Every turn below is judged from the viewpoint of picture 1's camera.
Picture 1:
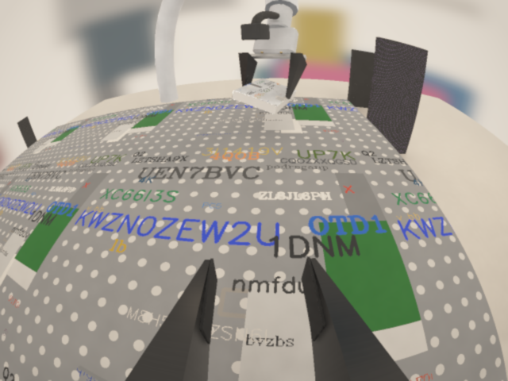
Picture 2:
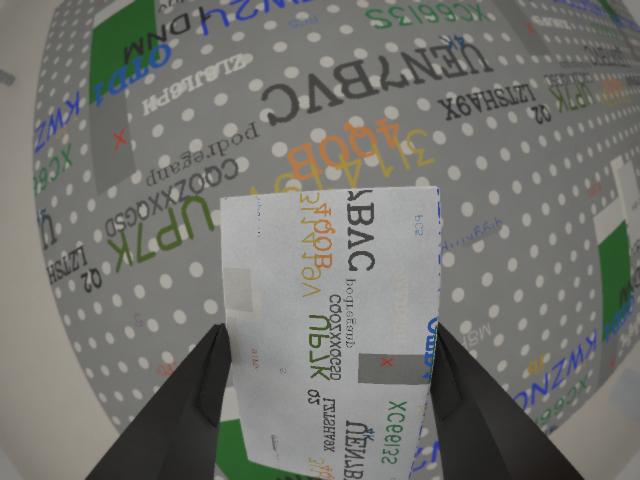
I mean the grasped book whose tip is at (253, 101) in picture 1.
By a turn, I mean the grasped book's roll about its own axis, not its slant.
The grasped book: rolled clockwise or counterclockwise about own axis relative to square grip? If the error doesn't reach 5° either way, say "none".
Clockwise
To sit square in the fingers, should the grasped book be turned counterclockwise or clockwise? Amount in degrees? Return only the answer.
Counterclockwise, 15.7°
